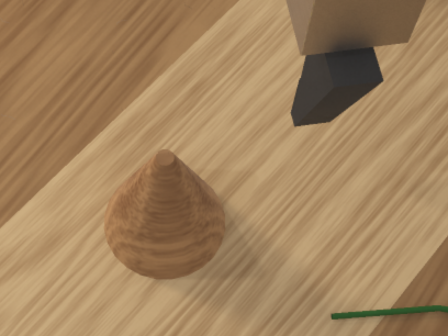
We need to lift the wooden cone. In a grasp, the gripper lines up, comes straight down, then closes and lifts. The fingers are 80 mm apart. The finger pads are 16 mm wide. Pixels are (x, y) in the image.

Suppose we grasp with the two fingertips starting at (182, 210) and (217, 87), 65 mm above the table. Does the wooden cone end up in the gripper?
No
